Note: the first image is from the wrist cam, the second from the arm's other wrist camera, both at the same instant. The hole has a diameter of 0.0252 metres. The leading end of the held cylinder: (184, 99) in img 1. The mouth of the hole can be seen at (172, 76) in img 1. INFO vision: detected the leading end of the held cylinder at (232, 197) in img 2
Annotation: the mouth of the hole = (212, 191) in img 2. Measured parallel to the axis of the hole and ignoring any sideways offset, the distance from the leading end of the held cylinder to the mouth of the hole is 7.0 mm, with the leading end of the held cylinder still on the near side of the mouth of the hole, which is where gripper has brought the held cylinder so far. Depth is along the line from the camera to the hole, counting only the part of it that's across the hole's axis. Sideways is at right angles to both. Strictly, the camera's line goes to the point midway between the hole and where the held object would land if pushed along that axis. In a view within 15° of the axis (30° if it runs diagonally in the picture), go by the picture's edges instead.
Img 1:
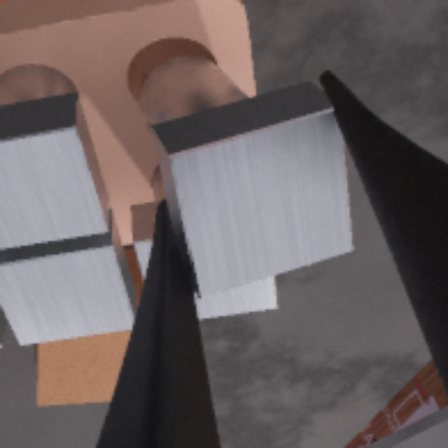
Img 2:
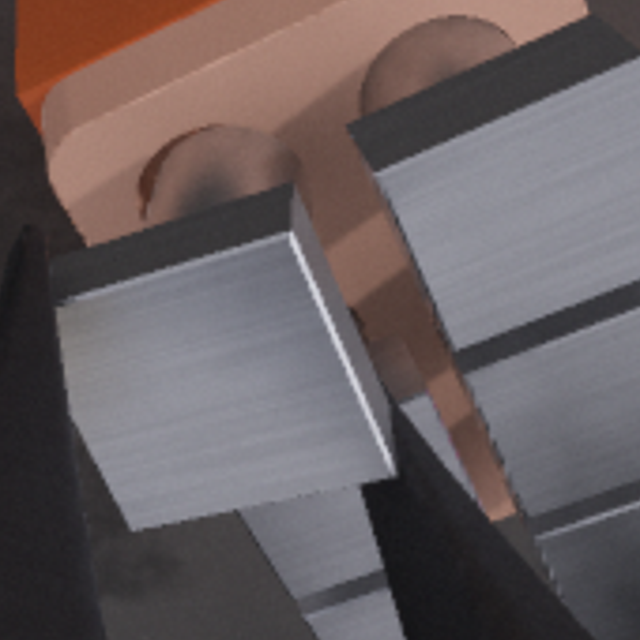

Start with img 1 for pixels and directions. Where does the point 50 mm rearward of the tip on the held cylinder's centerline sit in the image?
(257, 193)
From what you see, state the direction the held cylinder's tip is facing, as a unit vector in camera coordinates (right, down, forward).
[-0.20, -0.35, 0.92]
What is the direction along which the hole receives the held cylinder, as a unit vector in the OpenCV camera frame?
[-0.02, -0.56, 0.83]
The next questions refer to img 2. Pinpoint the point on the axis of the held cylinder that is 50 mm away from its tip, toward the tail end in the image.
(207, 371)
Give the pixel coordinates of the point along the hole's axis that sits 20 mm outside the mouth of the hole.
(237, 261)
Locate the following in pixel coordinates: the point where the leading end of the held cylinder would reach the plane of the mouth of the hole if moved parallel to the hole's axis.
(223, 174)
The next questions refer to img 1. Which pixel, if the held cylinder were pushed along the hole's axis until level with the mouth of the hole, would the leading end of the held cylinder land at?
(182, 84)
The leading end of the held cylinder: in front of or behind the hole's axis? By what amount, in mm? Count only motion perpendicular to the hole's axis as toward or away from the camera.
behind, 2.9 mm
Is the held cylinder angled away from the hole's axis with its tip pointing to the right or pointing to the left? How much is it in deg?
left, 13°
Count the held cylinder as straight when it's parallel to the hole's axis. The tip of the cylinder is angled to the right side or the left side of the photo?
It is angled to the left side.
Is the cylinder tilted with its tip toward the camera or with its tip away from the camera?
It's tilted 11° with its tip away from the camera.
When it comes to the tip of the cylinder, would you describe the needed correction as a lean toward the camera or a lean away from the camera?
Toward
